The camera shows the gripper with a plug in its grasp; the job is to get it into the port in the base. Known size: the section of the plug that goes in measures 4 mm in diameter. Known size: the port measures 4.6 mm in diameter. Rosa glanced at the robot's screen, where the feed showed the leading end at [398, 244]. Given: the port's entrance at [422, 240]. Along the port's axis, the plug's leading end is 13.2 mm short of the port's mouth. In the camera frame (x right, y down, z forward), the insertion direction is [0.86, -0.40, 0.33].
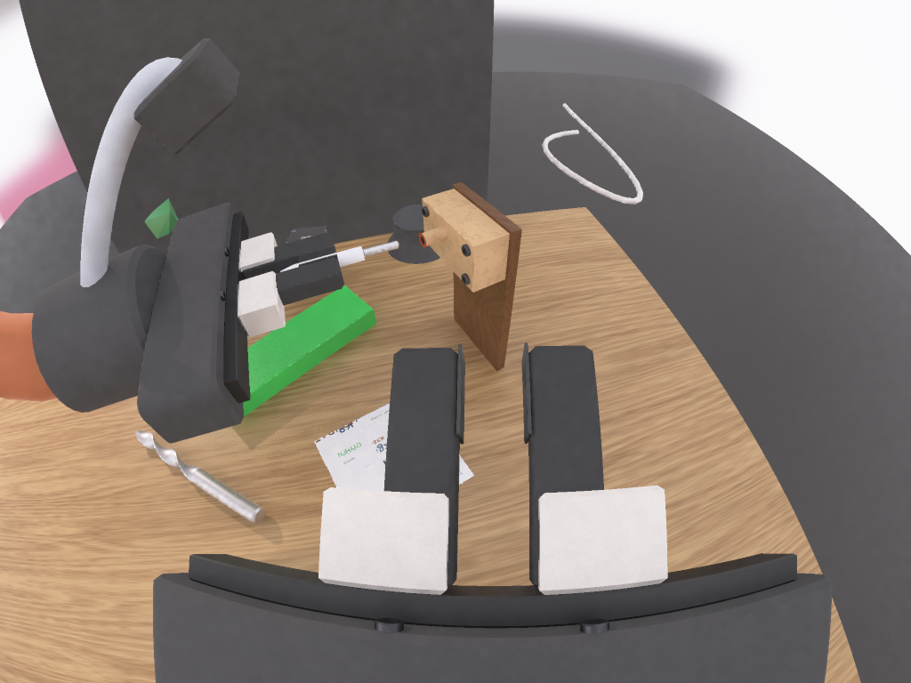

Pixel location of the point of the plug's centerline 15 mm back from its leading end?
[368, 251]
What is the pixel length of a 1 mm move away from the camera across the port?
0.7
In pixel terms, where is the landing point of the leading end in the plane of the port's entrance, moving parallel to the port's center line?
[422, 235]
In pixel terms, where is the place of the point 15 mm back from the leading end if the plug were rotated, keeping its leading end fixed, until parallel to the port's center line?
[370, 254]
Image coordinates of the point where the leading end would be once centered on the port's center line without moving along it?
[399, 248]
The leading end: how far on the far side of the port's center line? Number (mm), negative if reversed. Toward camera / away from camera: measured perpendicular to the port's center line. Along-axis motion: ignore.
-1.7
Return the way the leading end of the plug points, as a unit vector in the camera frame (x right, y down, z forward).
[0.93, -0.27, 0.23]
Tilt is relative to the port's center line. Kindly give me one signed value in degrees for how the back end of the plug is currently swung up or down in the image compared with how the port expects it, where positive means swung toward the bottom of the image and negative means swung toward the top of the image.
-6°
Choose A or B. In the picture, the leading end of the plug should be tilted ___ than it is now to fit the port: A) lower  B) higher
B
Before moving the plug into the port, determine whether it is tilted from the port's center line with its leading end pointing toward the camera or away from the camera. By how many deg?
Toward, 8 deg
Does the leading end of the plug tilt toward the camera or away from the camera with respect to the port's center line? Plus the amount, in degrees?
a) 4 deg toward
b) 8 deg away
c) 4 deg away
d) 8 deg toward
d
